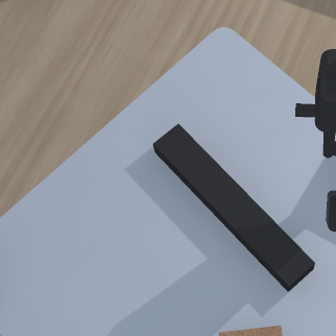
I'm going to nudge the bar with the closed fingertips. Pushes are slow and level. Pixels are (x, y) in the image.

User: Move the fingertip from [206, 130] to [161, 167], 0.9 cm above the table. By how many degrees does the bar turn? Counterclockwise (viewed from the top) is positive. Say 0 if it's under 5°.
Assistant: 22

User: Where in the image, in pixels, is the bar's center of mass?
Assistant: [231, 205]

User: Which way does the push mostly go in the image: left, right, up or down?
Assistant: left
